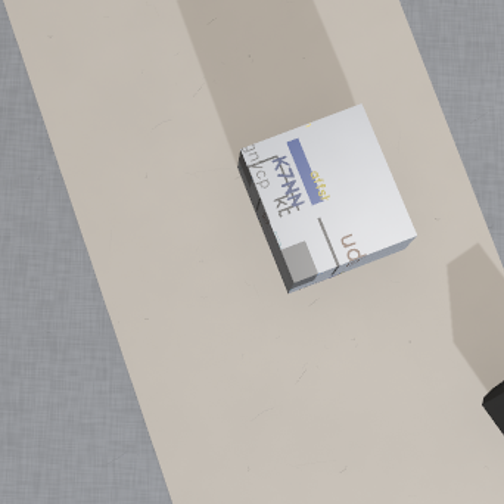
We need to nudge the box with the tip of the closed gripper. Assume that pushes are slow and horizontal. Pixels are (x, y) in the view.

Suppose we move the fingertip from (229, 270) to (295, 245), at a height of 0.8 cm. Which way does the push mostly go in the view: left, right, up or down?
right

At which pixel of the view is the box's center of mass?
(324, 200)

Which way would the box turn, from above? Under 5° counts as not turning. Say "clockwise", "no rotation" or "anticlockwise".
anticlockwise
